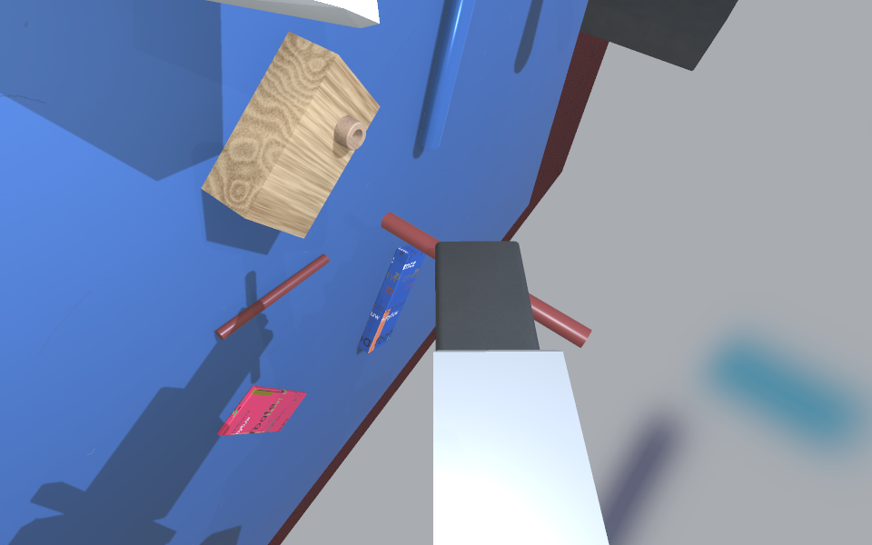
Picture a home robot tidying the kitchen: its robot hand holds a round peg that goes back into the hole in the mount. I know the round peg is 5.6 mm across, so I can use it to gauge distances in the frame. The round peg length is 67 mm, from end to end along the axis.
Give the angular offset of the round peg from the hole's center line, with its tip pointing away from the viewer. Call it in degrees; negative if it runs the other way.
0

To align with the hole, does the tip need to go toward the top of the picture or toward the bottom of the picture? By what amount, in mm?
Up, 19.4 mm

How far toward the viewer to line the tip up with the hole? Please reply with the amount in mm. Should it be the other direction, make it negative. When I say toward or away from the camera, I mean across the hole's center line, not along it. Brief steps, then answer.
Tip at x=386, y=220, hole at x=357, y=136
Gap along the axis ≈ 36.4 mm
Pushed straight in, it lands at x=302, y=169
Its miss has a component of 34.7 px toward the viewer
Scale that way ≈ 1.8 px/mm
Offset = 34.7 / 1.8 = 19.3 mm
Final answer: -19.3

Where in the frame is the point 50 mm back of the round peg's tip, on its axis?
x=529, y=305

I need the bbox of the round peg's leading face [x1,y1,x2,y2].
[380, 211, 392, 228]

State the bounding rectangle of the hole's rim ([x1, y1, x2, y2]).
[351, 129, 362, 144]

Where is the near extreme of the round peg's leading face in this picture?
x=382, y=218

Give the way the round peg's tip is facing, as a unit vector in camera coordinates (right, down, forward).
[-0.81, -0.50, 0.30]

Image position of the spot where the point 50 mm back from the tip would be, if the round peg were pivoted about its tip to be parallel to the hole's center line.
x=529, y=305

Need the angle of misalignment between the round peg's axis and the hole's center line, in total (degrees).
0°
